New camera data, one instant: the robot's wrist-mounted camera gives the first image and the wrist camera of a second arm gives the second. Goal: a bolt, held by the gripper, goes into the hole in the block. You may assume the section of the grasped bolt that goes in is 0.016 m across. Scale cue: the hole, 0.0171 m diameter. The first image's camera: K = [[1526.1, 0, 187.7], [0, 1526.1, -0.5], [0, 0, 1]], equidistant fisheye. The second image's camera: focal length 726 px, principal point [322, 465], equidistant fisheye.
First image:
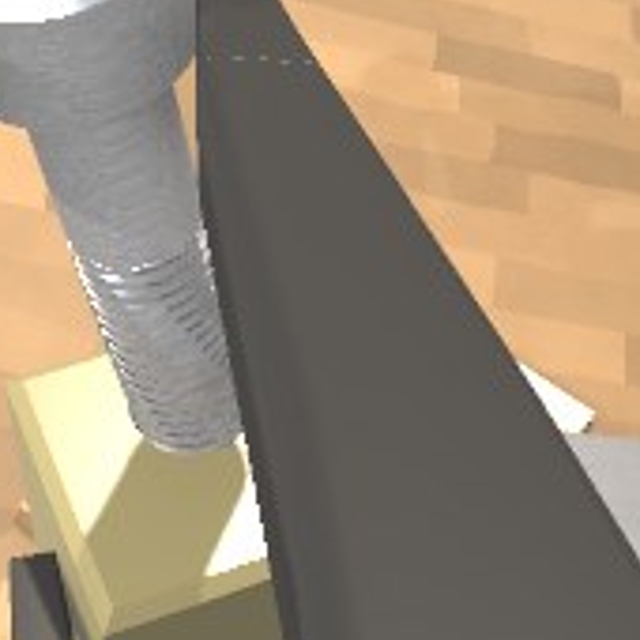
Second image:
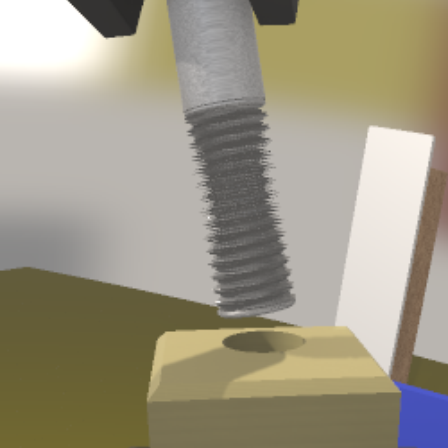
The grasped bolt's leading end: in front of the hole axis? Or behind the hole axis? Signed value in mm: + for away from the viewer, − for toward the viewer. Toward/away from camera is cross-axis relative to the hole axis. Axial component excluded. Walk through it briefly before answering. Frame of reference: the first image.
The first image: tip at [194, 406], hole at [191, 400]
The second image: tip at [257, 309], hole at [263, 341]
Let g be the gap along the axis, d the offset away from the first image's camera, and s the offset to the right in the first image
s ≈ 0.4 mm
In the first image it looks -0.8 mm out along the axis: 0.53 g + 0.85 d = -0.8
In the second image it looks 6.3 mm out along the axis: 0.96 g + 0.25 d - 0.07 s = 6.3
Solving: g = 8.2 mm, d = -6.0 mm
So: -6.0
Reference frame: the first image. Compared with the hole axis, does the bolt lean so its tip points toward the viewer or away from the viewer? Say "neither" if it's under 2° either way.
neither
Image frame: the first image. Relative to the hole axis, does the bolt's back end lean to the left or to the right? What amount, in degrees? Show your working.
Tip at [194, 406]
50 mm back along its center line: [113, 151]
If it were straight, that would be at [193, 149]
The difference has a component of 79.9 px to the left
At about 9.65 px/mm, that's 79.9 / 9.65 = 8.3 mm
Its back end leans asin(8.3 / 50) = 10° that way, so its tip points to the right
So: left, 10°
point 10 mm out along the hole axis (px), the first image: [190, 359]
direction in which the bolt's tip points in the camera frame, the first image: [0.17, 0.73, 0.66]
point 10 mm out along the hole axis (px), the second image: [263, 293]
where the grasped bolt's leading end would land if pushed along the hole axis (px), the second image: [257, 349]
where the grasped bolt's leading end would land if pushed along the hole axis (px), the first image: [194, 438]
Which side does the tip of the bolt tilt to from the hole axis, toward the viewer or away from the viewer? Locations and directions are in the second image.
toward
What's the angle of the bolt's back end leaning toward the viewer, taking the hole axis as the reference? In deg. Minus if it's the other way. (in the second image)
-3
